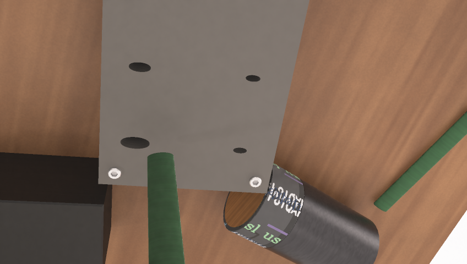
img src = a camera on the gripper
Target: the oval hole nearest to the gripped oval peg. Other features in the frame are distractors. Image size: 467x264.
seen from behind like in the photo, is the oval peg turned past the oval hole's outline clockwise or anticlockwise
anticlockwise

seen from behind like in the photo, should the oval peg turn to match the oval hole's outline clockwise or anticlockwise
clockwise

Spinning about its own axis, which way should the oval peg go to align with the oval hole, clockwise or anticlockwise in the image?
It should go clockwise.

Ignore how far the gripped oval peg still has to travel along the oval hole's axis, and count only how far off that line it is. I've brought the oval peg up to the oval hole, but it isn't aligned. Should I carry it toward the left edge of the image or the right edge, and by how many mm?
The left edge, 8.8 mm

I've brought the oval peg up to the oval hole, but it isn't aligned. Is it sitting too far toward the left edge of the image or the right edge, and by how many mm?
The right edge, 8.8 mm

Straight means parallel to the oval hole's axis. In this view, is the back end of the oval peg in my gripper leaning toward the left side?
No

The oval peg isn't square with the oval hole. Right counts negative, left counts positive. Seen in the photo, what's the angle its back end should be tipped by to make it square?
3°

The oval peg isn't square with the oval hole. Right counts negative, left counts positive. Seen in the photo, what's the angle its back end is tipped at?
-3°
